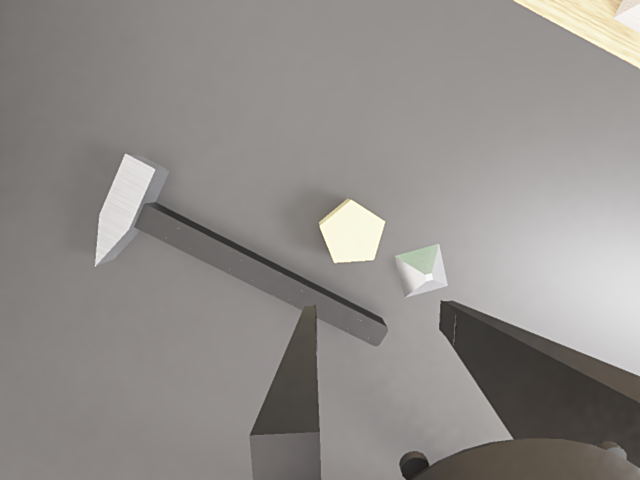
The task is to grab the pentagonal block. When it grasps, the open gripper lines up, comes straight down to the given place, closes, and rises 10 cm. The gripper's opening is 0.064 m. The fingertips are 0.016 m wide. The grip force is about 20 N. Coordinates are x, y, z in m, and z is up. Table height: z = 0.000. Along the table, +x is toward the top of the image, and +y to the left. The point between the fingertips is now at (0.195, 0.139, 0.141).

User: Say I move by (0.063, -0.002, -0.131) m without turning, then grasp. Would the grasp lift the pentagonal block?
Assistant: No.

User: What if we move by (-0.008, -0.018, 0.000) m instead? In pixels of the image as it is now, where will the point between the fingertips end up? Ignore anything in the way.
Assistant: (411, 331)

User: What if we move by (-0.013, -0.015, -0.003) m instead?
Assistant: (404, 336)
